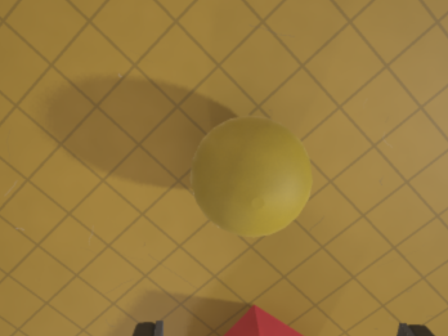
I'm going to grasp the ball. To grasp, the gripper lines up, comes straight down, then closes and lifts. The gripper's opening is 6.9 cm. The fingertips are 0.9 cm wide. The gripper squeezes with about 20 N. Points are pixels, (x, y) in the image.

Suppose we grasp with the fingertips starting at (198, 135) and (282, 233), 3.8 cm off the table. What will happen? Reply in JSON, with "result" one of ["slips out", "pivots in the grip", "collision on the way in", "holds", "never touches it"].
{"result": "holds"}
